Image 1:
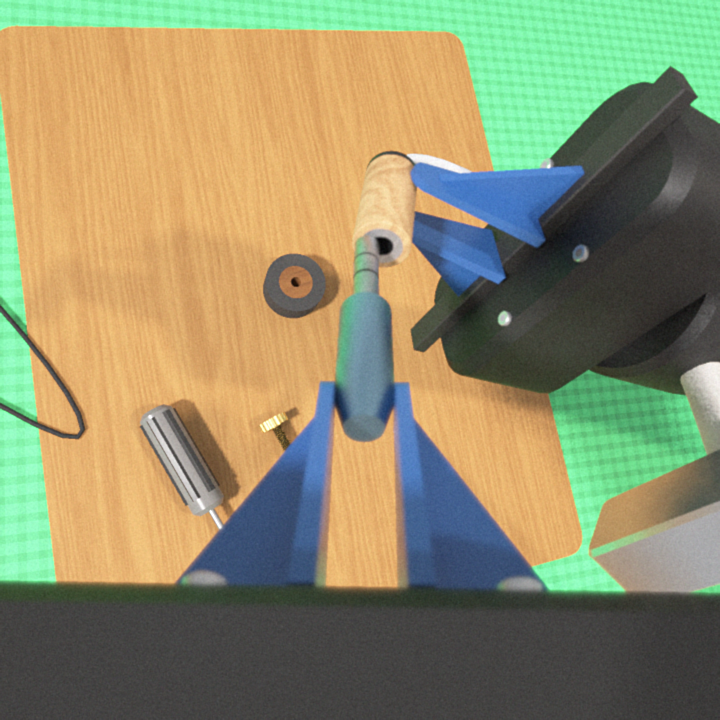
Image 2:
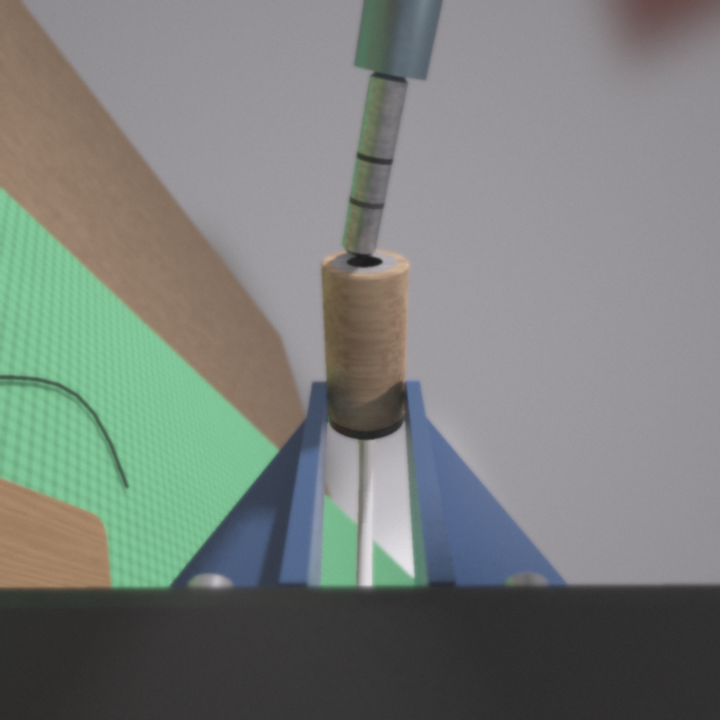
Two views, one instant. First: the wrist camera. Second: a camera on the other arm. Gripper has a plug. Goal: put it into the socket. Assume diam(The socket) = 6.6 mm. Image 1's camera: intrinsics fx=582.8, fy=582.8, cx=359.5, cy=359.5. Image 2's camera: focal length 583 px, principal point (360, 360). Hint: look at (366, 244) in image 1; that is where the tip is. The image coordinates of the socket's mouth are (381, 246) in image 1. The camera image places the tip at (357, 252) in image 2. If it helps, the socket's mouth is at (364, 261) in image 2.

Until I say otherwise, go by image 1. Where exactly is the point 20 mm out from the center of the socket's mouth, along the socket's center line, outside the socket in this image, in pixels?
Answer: (373, 299)
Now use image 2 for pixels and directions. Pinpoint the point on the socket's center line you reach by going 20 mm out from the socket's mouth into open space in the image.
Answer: (363, 143)
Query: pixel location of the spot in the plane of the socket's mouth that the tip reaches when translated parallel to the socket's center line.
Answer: (357, 255)
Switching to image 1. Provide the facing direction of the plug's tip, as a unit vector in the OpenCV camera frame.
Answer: [0.02, -0.67, 0.74]
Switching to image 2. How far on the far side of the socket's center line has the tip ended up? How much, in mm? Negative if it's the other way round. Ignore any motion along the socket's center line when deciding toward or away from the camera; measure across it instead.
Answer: +3.8
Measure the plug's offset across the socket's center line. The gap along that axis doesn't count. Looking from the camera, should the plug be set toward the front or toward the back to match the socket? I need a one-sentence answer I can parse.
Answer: It should be set toward the front.
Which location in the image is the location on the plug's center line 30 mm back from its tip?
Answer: (390, 72)
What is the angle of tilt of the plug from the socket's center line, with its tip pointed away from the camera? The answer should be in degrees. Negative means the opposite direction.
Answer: +1
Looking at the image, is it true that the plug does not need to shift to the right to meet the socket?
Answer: No
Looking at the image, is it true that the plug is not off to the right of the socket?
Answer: Yes
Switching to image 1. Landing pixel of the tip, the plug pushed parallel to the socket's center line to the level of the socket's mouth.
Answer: (366, 242)
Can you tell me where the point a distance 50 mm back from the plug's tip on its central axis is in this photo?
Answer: (364, 374)
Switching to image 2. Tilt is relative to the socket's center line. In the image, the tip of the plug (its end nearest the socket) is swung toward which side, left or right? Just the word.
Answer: left
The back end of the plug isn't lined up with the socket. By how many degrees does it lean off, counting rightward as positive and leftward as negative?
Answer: +11°
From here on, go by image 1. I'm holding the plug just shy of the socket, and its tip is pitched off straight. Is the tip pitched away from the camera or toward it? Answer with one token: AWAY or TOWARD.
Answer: AWAY
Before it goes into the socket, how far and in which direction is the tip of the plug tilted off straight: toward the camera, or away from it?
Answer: 10° away from the camera
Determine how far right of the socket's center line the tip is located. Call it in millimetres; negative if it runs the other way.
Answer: -4.0
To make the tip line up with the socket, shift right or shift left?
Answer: right
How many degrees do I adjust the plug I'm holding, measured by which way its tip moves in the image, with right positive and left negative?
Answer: 5°
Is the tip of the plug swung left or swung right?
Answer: It's swung left.
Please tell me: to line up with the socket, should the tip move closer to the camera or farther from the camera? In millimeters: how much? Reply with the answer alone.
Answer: farther, 0.3 mm
